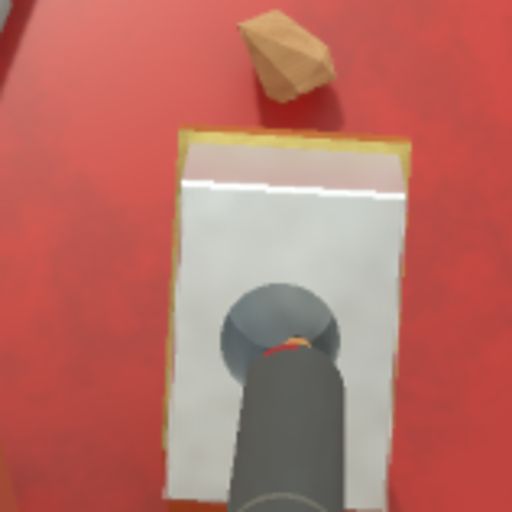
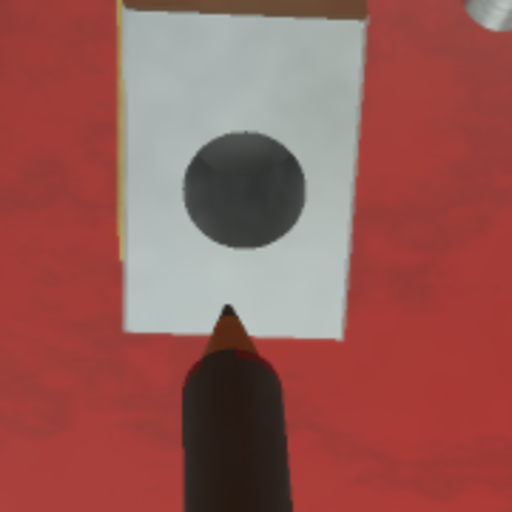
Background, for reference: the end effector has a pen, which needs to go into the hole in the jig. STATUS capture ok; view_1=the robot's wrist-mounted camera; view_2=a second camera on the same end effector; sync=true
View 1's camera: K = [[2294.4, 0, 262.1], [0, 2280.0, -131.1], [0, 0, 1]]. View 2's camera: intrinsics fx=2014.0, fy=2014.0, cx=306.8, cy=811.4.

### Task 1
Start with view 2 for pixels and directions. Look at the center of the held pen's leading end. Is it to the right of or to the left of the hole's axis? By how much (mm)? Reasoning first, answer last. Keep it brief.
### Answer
Leading end at [228, 308], hole at [244, 191]
Gap along the axis ≈ 17.5 mm
Pushed straight in, it lands at [227, 237]
Its miss has a component of 17.5 px to the left
Scale that way ≈ 8.54 px/mm
Offset = 17.5 / 8.54 = 2.0 mm
=> left, 2.0 mm
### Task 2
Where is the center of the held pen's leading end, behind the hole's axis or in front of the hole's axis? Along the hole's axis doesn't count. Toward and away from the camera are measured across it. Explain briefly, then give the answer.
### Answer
View 2: leading end at [228, 308], hole at [244, 191]
View 1: leading end at [297, 338], hole at [280, 341]
Let g be the gap along the axis, d the offset away from view 2's camera, and s the offset to the right in view 2
s ≈ -2.1 mm
In view 2 it looks 12.4 mm out along the axis: 0.42 g + 0.91 d + 0.01 s = 12.4
In view 1 it looks -0.4 mm out along the axis: 0.29 g - 0.96 d + 0.01 s = -0.4
Solving: g = 17.4 mm, d = 5.6 mm
=> behind
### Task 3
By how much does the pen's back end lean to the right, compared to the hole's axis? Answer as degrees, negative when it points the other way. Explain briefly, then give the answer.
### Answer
Leading end at [228, 308]
30 mm back along its center line: [235, 449]
If it were straight, that would be at [228, 450]
The difference has a component of 6.4 px to the right
At about 9.95 px/mm, that's 6.4 / 9.95 = 0.6 mm
Its back end leans asin(0.6 / 30) = 1° that way, so its leading end points to the left
=> 1
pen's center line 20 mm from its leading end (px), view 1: [293, 396]
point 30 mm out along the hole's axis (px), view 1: [278, 424]
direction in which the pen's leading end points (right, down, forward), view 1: [0.04, -0.09, 0.99]
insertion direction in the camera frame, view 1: [0.02, -0.09, 1.00]
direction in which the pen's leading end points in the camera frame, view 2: [-0.05, -0.66, 0.75]
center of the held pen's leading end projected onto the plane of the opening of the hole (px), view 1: [297, 295]
